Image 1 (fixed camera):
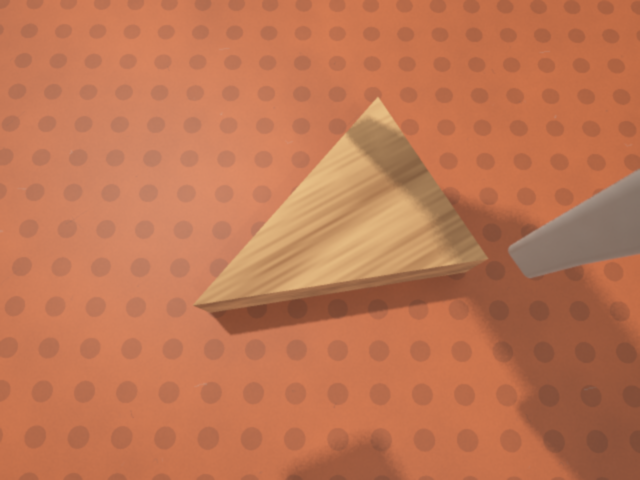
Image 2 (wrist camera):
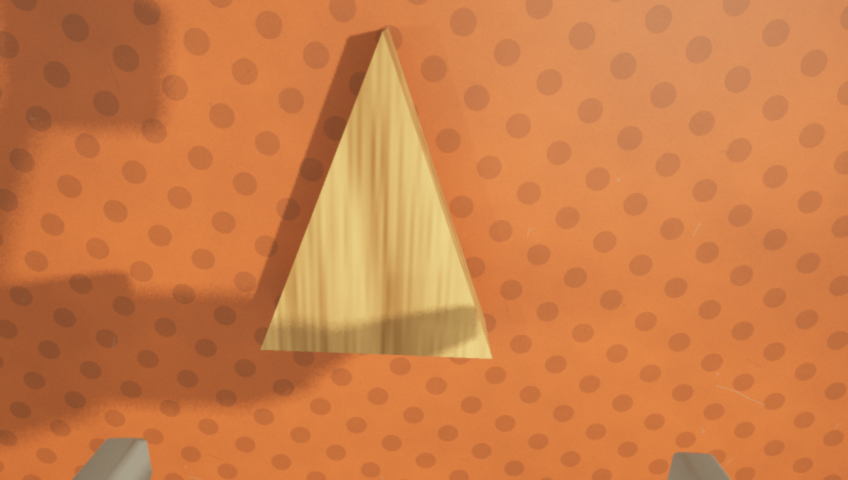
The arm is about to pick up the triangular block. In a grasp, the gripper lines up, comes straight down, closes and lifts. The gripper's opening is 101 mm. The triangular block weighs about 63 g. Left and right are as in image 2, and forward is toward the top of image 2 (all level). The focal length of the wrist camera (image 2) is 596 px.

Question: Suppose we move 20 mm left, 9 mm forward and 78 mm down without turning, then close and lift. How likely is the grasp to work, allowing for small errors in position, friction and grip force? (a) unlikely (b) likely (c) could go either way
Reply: c

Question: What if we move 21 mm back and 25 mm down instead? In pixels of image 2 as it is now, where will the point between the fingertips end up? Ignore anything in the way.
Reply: (413, 457)

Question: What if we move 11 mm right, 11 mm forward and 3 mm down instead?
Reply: (469, 406)
